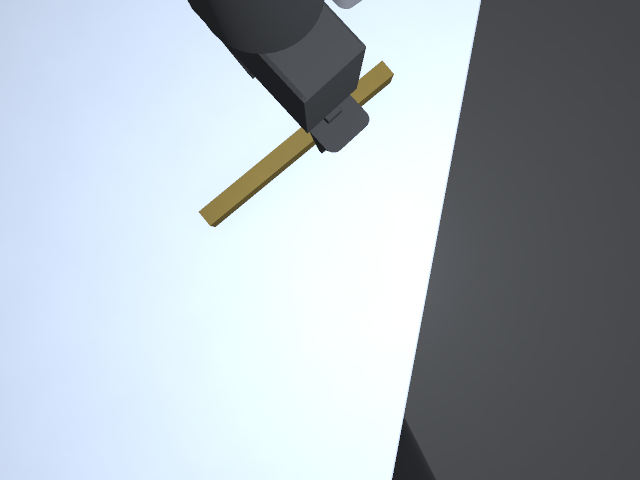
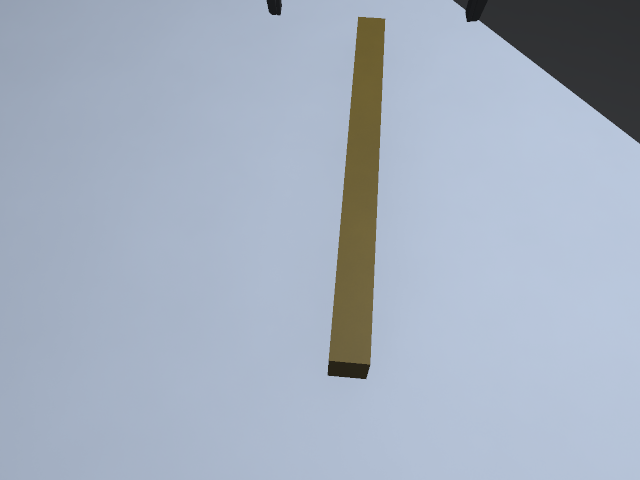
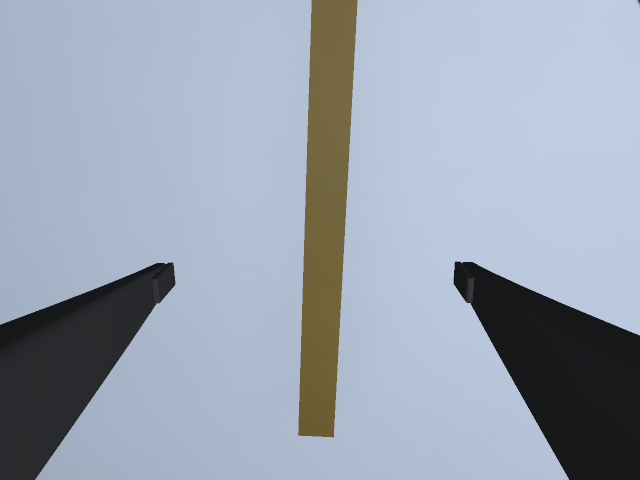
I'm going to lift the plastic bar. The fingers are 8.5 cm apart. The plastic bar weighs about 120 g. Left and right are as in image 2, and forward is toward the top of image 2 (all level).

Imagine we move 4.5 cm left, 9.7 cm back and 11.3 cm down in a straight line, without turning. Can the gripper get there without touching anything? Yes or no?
No
